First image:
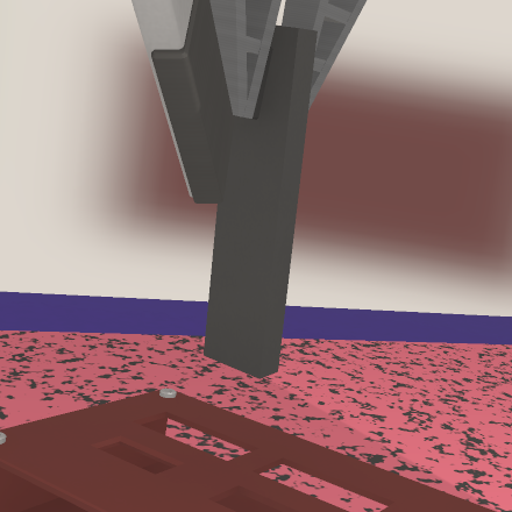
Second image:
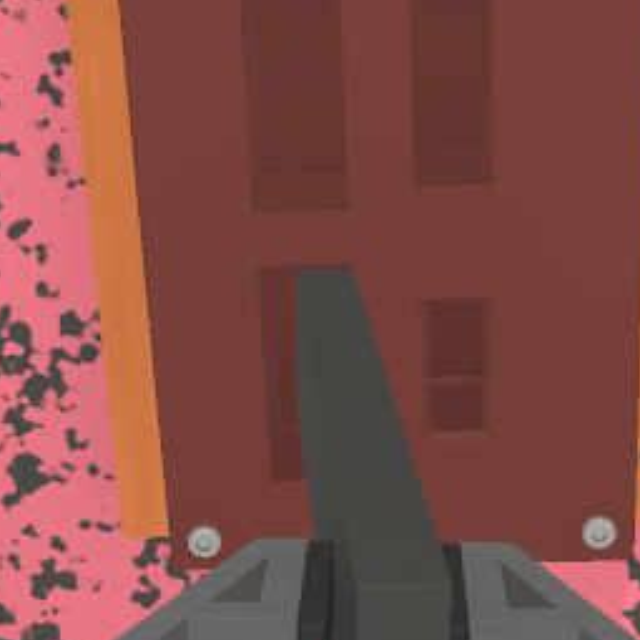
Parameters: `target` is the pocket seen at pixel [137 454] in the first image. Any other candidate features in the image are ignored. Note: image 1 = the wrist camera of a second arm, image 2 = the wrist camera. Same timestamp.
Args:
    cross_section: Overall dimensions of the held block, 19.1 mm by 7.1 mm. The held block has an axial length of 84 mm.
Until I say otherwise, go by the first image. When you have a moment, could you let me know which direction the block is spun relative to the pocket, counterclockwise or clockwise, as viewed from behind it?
Clockwise
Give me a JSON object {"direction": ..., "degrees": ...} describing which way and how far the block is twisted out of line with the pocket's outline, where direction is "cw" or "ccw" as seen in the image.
{"direction": "cw", "degrees": 3}
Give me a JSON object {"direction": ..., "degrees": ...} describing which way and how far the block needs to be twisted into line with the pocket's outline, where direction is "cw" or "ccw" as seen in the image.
{"direction": "ccw", "degrees": 3}
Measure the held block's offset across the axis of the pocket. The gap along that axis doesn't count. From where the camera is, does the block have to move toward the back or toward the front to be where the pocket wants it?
front
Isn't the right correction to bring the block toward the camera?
Yes
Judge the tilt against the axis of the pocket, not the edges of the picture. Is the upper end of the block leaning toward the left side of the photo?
Yes
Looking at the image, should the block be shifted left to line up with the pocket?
Yes
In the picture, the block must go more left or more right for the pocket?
More left
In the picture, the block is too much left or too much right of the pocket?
Too much right
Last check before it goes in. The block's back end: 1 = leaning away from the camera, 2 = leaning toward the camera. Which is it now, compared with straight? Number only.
2
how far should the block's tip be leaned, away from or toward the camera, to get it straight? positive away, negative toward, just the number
-6°
